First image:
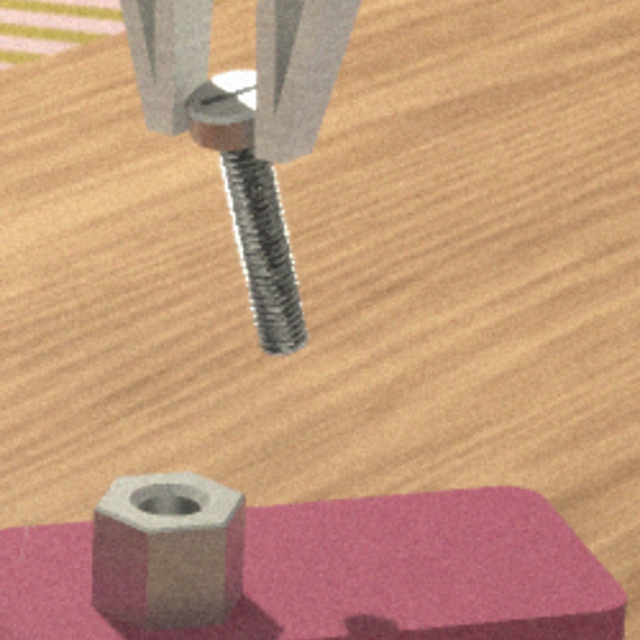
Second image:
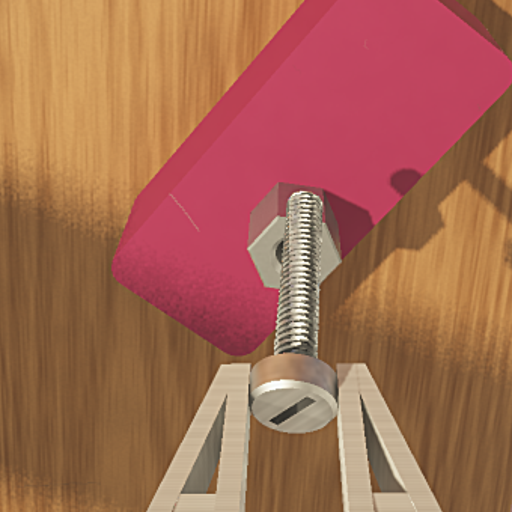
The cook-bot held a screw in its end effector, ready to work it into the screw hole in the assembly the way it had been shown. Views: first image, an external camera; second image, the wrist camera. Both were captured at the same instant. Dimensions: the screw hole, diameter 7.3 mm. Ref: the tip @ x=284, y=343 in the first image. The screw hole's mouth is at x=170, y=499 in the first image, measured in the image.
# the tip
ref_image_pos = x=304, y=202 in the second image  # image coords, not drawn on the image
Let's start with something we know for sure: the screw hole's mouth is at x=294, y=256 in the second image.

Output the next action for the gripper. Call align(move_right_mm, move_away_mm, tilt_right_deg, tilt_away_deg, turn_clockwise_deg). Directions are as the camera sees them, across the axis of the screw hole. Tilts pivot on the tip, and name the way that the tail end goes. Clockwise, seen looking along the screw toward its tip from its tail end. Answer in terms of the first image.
align(-12.7, -15.5, 12, 11, 0)
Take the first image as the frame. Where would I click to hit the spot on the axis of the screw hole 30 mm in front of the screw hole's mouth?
x=177, y=254
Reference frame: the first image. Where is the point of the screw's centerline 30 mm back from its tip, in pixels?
x=239, y=124
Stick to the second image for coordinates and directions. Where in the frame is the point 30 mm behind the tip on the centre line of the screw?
x=294, y=380
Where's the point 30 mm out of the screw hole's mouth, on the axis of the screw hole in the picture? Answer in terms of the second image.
x=295, y=380
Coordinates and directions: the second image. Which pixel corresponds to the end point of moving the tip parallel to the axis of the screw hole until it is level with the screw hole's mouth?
x=303, y=161
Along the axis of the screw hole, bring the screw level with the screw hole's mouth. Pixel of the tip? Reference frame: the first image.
x=280, y=450
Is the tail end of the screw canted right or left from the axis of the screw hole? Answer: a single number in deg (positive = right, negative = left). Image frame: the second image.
-3.9
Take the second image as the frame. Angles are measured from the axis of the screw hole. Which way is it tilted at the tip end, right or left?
right
